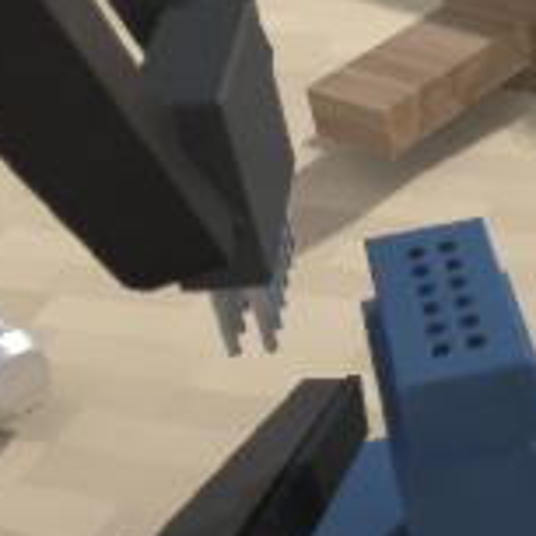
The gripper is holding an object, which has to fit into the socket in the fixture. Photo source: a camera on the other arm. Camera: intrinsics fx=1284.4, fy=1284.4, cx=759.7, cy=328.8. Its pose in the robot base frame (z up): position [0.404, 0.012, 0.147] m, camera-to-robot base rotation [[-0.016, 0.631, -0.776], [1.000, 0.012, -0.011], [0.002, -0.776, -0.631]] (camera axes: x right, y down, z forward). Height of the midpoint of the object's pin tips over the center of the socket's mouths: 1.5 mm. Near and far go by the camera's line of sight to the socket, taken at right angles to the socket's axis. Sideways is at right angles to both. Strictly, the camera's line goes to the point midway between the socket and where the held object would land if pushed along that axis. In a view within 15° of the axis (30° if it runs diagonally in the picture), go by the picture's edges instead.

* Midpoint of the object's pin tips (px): [264, 297]
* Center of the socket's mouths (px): [443, 295]
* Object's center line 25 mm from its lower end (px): [201, 79]
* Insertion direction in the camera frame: [0.00, 0.78, 0.63]
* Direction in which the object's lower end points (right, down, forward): [-0.01, 0.78, 0.63]
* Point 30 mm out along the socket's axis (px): [392, 33]
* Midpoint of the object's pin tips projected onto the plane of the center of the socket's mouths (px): [267, 308]
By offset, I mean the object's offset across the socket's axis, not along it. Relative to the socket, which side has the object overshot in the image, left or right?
Left
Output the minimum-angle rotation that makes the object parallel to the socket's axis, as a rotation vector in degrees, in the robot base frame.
[1, 0, 0]
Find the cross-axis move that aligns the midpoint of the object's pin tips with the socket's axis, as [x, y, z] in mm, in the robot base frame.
[-2.6, 17.8, 0.0]
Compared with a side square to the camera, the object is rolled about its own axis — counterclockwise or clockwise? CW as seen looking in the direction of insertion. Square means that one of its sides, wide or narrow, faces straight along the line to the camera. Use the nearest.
Clockwise
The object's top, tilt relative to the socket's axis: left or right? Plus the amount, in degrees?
Right, 1°
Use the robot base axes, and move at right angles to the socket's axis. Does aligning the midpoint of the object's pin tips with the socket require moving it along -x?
Yes
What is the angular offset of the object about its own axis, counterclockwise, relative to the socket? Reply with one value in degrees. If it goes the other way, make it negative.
-10
